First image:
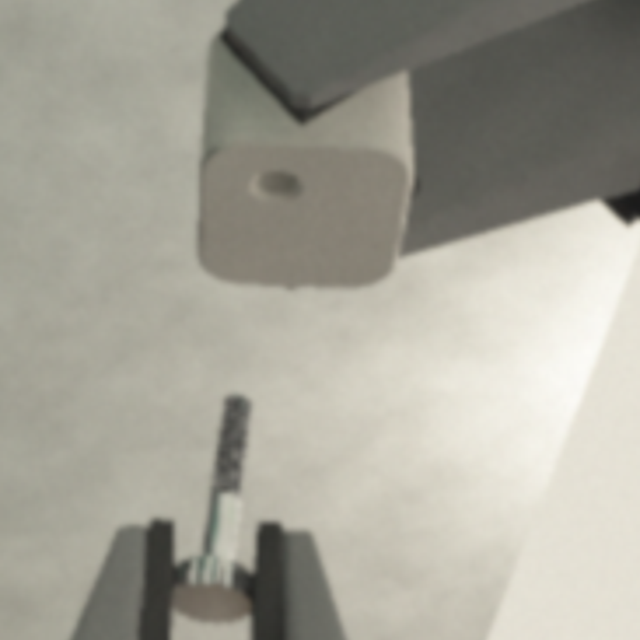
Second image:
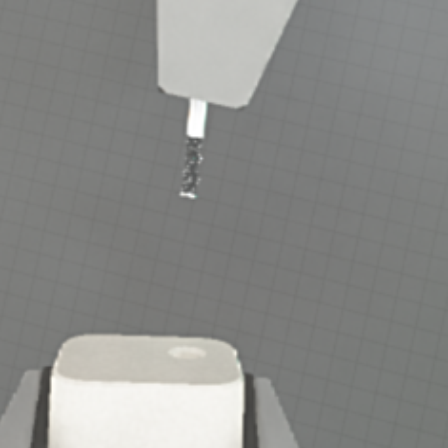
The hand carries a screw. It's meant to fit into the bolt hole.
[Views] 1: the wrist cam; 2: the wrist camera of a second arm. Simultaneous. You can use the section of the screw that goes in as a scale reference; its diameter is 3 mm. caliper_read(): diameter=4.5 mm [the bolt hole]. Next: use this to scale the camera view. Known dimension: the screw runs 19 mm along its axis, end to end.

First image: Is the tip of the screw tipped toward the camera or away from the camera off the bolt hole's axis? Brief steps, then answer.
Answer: If it were straight, the screw would be seen about 63° from end-on
It's seen about 58° from end-on
Its rear end leans 63 - 58 = 5° toward the camera, so its tip points away from the camera
=> Away
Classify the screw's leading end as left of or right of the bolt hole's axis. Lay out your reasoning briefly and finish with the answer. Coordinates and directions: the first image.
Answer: Tip at (238, 402), bolt hole at (276, 187)
Gap along the axis ≈ 23.4 mm
Pushed straight in, it lands at (247, 189)
Its miss has a component of 29.3 px left
Scale that way ≈ 9.45 px/mm
Offset = 29.3 / 9.45 = 3.1 mm
=> Left
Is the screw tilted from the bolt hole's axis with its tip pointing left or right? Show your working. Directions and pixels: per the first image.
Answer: Tip at (238, 402)
10 mm back along its center line: (224, 504)
If it were straight, that would be at (234, 510)
The difference has a component of 10.5 px left
At about 11.28 px/mm, that's 10.5 / 11.28 = 0.9 mm
Its rear end leans asin(0.9 / 10) = 5° that way, so its tip points right
=> Right
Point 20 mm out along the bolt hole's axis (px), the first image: (272, 365)
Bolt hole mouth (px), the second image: (187, 352)
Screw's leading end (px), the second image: (188, 195)
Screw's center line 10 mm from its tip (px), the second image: (195, 133)
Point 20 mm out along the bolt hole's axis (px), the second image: (191, 220)
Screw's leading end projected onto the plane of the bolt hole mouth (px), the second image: (183, 346)
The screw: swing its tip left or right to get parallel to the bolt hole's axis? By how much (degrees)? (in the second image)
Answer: Right, 4°
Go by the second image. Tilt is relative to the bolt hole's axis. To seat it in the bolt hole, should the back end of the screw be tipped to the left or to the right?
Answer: left
